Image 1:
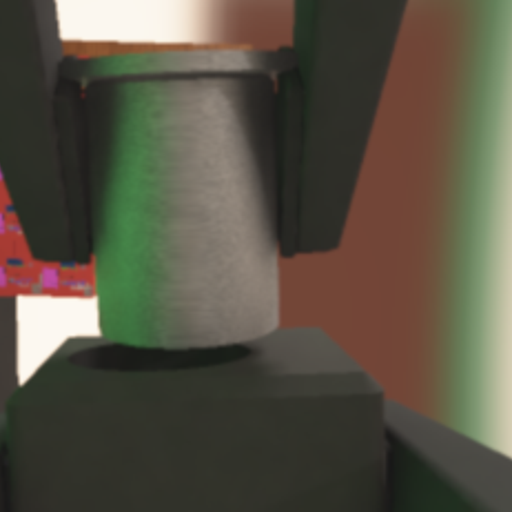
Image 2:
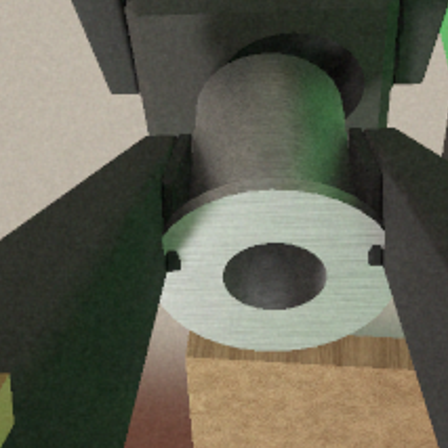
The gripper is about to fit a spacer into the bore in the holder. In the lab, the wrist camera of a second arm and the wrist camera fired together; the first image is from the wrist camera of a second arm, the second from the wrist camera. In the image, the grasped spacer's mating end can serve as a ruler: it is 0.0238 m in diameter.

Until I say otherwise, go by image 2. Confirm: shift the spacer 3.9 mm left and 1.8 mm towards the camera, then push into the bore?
Not yet. That move goes the wrong way. Swing the spacer's back end 5° away from the camera, pivoting on its leading end. Move the spacer 3.9 mm right and 1.8 mm towards the camera. Then guide it straight in.
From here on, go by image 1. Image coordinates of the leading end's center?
(188, 324)
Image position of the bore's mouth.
(159, 353)
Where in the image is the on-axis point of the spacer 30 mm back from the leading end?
(179, 88)
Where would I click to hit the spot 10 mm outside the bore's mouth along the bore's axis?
(156, 276)
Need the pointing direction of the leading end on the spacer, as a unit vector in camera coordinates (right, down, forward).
[0.04, 0.97, 0.22]
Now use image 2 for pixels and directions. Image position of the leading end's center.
(269, 111)
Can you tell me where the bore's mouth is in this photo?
(291, 88)
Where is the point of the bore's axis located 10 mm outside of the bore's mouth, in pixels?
(294, 132)
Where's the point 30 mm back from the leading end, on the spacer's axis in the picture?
(274, 258)
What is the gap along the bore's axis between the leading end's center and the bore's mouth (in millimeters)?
3.4 mm
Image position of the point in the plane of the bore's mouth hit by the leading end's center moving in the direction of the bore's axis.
(268, 97)
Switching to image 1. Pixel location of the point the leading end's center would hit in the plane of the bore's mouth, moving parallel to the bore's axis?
(189, 349)
